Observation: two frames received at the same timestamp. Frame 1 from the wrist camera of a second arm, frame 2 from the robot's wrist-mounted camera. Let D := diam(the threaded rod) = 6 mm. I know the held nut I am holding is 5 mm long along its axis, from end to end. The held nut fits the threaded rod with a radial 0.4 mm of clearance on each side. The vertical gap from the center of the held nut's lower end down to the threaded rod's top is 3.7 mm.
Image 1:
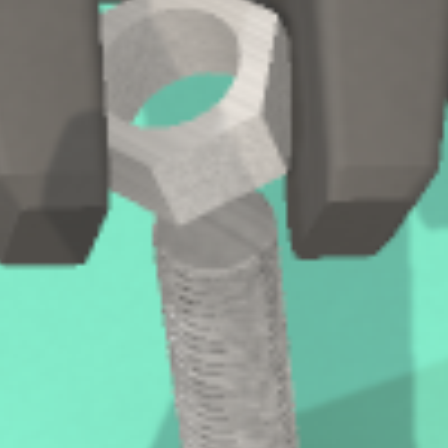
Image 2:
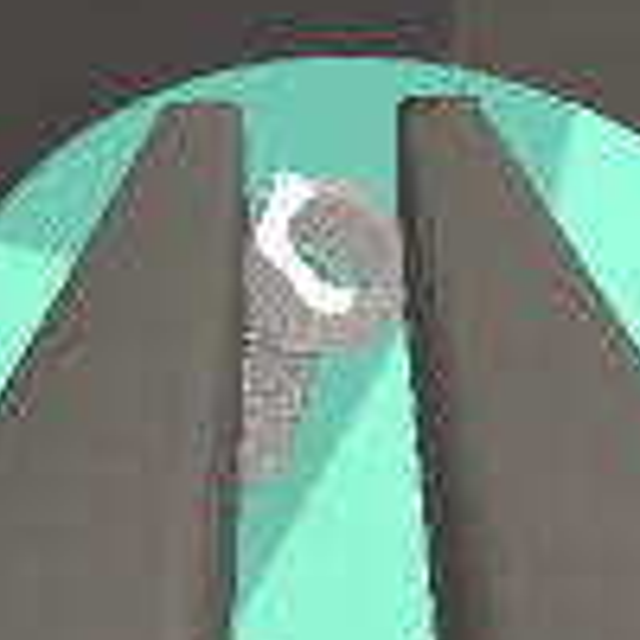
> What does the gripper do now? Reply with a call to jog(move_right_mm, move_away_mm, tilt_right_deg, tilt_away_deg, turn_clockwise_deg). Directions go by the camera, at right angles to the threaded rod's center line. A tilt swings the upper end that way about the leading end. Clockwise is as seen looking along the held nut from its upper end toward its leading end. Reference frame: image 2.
jog(-0.8, 2.6, -11, -4, 0)
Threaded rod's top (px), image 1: (213, 223)
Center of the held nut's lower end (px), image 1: (198, 131)
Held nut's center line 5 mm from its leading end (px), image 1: (169, 68)
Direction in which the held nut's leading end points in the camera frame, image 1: [0.18, 0.59, 0.78]
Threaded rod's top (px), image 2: (297, 286)
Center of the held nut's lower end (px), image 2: (309, 288)
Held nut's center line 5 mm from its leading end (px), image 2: (338, 243)
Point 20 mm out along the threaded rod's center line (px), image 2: (355, 87)
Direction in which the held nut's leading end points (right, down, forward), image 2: [-0.31, 0.64, 0.70]
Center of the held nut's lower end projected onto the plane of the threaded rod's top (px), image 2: (299, 321)
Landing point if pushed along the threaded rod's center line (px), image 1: (204, 180)
